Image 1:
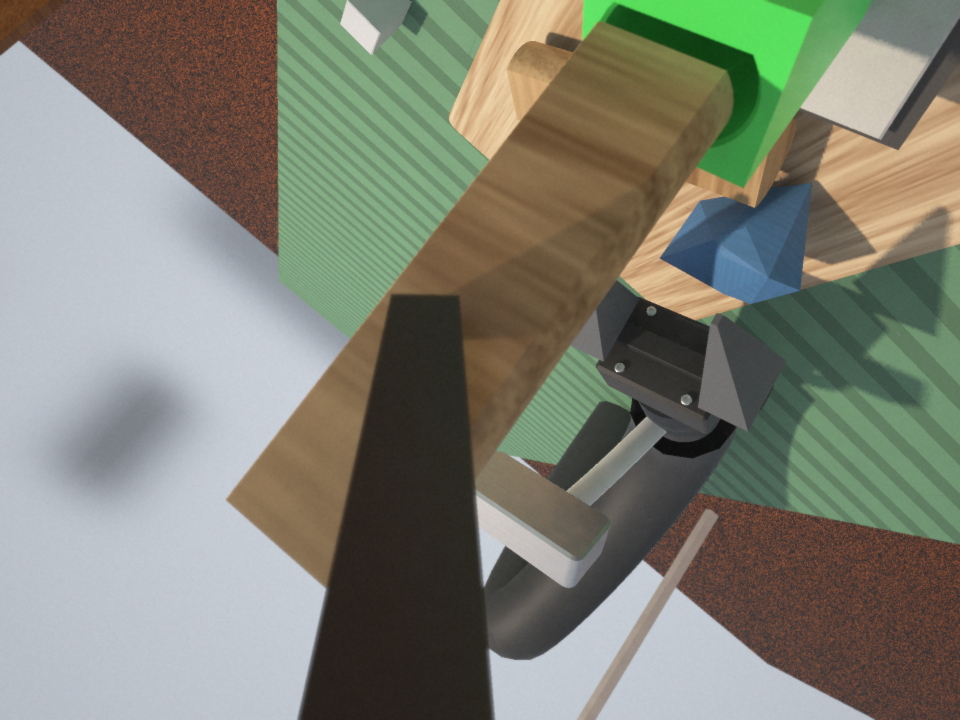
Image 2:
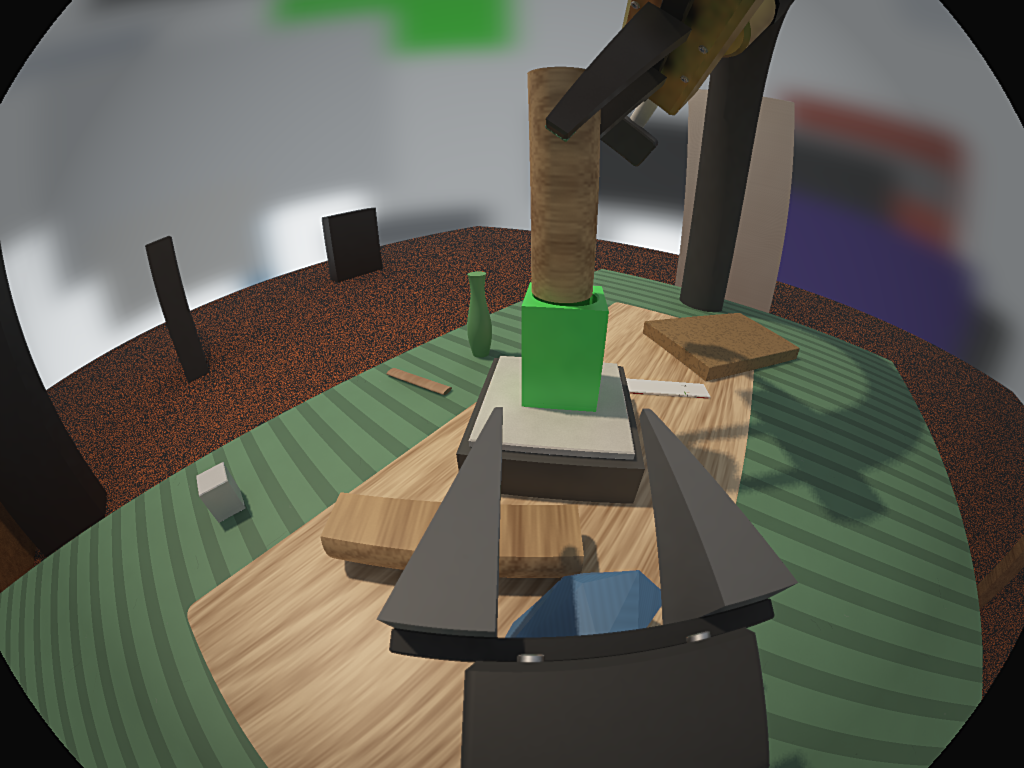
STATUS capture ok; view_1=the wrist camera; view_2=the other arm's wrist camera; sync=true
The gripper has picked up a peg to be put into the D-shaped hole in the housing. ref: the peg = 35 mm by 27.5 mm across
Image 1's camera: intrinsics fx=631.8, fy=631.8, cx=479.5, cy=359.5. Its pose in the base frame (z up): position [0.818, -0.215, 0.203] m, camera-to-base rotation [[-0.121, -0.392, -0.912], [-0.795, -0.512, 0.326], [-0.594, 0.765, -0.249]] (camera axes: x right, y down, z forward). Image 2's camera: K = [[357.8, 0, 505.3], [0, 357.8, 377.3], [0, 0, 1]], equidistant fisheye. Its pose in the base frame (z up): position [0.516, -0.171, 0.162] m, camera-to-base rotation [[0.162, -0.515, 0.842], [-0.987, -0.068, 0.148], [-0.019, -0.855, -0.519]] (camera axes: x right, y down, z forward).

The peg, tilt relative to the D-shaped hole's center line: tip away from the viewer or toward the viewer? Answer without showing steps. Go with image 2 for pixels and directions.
Away
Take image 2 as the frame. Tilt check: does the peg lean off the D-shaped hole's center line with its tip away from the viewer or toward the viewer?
Away
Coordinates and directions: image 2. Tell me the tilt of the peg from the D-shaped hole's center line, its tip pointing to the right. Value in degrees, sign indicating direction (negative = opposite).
0
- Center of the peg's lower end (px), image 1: (656, 81)
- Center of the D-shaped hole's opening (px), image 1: (672, 75)
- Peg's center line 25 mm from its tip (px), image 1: (591, 168)
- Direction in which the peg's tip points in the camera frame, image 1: [0.58, -0.80, 0.16]
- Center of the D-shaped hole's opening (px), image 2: (565, 294)
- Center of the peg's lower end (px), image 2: (562, 290)
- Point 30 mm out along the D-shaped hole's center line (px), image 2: (567, 243)
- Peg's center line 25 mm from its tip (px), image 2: (563, 248)
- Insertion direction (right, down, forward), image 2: [0.02, 0.85, 0.52]
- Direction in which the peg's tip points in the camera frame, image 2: [0.04, 0.80, 0.59]
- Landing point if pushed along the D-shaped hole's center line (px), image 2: (561, 294)
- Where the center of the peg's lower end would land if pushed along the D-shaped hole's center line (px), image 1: (662, 73)
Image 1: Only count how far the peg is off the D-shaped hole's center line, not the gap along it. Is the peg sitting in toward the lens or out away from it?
out
